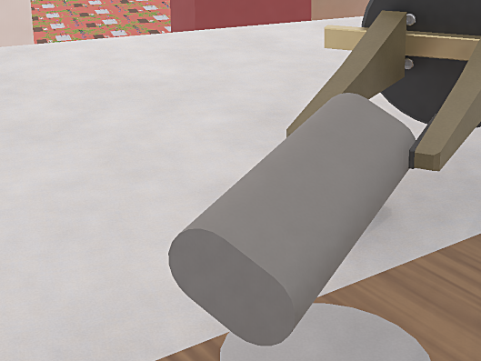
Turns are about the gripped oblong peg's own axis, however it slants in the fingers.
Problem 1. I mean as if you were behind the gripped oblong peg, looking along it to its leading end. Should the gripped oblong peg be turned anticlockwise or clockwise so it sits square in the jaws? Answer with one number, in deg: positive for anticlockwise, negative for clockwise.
-29
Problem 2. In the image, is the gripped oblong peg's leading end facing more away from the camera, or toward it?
Toward
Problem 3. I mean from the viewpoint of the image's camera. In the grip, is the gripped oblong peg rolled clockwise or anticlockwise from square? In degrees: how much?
Clockwise, 29°
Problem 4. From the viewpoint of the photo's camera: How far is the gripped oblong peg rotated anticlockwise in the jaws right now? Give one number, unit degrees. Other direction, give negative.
-29
